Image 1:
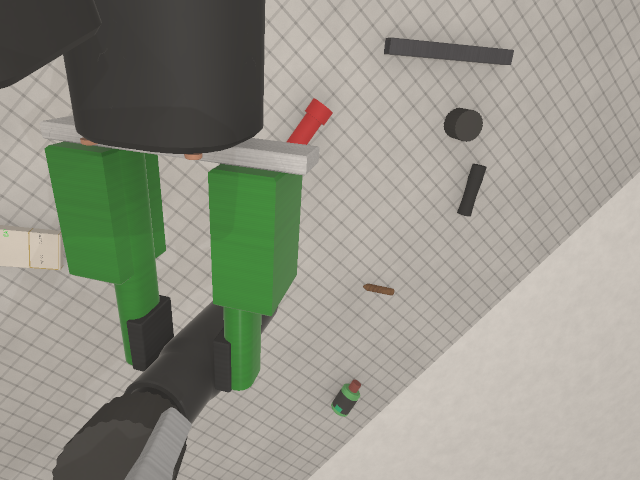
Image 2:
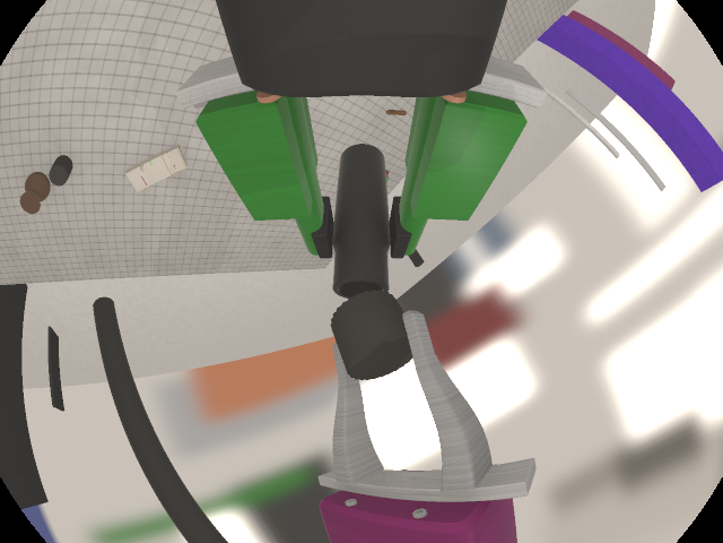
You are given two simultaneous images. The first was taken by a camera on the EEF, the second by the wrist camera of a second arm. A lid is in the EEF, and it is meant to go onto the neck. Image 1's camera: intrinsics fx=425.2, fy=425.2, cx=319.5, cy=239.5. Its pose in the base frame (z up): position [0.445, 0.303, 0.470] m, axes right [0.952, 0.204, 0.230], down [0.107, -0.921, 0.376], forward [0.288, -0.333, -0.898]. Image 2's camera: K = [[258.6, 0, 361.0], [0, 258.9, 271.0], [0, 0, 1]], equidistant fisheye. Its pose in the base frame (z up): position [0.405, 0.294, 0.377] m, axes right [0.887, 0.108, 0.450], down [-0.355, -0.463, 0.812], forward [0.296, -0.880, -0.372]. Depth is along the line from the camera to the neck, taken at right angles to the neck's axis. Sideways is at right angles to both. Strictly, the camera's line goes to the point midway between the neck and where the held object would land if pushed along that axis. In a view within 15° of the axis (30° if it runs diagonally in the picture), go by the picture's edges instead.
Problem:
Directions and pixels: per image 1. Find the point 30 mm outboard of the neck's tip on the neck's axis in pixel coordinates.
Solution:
(96, 479)
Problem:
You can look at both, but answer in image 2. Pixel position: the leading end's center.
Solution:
(364, 316)
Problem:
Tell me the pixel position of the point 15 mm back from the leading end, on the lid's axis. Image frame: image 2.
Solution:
(376, 341)
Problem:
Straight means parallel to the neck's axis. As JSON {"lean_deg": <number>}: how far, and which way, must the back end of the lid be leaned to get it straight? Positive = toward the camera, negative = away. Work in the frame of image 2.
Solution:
{"lean_deg": -23.4}
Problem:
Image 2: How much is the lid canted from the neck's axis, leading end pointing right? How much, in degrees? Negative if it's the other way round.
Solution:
-20.2
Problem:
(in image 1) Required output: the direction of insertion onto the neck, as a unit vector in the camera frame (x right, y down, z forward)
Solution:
[0.24, -0.31, 0.92]
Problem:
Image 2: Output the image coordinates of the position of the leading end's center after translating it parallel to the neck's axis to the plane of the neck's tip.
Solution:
(365, 290)
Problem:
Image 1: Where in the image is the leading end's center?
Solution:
(137, 440)
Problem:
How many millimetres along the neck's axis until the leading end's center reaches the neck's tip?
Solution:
13 mm
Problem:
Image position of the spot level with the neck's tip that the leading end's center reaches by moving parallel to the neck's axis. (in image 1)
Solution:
(159, 414)
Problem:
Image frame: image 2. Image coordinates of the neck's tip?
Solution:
(360, 290)
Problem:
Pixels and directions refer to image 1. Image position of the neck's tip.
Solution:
(154, 412)
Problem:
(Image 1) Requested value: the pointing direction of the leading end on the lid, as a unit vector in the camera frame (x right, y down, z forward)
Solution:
[-0.16, 0.02, 0.99]
